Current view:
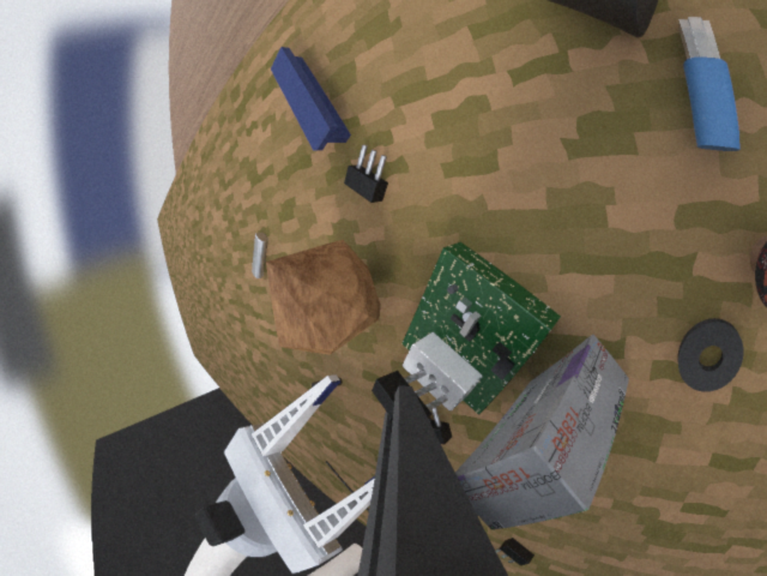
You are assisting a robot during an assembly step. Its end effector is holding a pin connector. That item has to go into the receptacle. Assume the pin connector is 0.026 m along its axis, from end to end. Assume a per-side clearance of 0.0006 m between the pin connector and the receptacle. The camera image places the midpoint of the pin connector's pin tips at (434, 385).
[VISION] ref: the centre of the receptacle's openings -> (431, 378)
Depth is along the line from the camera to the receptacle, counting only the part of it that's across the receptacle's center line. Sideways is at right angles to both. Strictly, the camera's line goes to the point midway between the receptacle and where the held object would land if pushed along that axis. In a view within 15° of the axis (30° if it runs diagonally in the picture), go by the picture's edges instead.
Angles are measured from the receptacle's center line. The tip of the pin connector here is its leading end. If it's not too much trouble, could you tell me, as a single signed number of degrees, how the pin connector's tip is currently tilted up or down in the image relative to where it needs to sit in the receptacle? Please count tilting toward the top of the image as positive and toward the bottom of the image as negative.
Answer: -9°
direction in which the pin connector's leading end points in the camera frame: [0.80, -0.19, 0.57]

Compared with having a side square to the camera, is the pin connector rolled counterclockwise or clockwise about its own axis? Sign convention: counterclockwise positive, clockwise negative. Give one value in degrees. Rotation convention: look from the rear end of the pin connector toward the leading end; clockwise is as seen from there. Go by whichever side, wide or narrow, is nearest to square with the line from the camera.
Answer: 20
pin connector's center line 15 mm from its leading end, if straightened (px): (413, 401)
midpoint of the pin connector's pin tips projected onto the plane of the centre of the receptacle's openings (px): (436, 383)
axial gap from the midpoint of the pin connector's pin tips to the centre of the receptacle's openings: 1.7 mm

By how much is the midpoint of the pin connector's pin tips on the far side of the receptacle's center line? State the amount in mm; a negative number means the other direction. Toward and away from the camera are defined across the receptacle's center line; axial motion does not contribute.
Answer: -0.7
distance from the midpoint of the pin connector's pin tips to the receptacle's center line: 3.3 mm
